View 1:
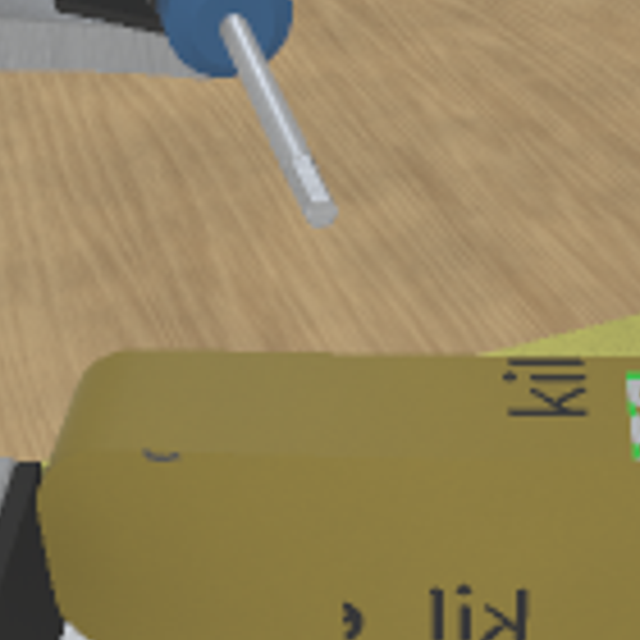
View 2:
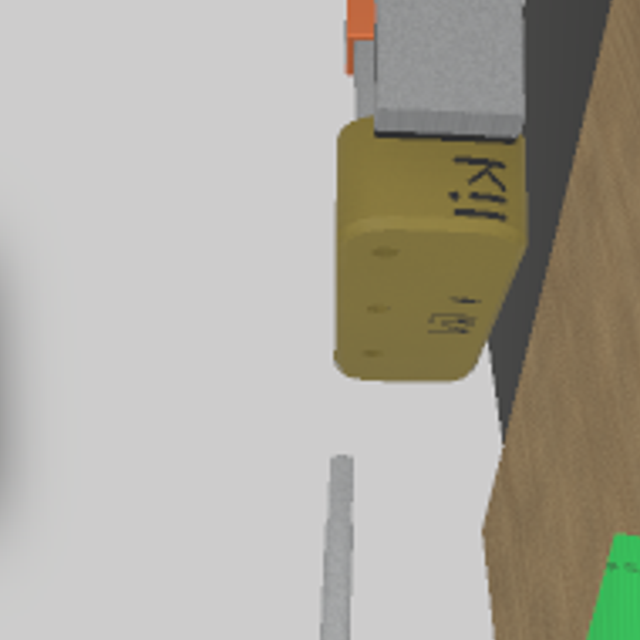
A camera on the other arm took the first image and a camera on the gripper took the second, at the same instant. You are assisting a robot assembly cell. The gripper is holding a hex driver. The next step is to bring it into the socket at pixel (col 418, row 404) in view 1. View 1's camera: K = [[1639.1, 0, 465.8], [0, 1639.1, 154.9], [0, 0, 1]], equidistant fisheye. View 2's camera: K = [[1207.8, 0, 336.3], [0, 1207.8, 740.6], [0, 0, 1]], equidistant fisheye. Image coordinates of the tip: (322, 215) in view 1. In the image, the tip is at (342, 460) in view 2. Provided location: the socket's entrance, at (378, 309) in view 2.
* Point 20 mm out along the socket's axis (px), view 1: (427, 286)
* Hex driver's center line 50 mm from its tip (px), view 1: (232, 24)
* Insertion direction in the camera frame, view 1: [-0.02, 0.47, -0.88]
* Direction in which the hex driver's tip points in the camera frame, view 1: [0.31, 0.46, -0.83]
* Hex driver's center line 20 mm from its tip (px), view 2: (336, 593)
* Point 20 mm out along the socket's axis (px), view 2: (376, 438)
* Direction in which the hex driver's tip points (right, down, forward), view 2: [0.04, -0.95, 0.31]
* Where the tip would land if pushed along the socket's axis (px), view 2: (345, 282)
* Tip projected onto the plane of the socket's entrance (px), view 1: (294, 358)
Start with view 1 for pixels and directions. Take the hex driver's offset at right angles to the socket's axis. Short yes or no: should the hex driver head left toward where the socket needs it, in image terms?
No
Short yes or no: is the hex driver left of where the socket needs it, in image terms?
Yes
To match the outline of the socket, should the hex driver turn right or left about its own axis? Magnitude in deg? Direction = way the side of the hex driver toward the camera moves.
Hard to tell from this view: somewhere between 21.0° left and 10.0° right. I'd look again from closer, or from another side.
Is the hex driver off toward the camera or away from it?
toward
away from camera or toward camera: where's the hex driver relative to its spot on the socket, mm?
toward camera, 3 mm
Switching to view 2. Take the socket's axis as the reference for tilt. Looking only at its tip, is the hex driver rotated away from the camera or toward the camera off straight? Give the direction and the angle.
Away from the camera, 19.3°
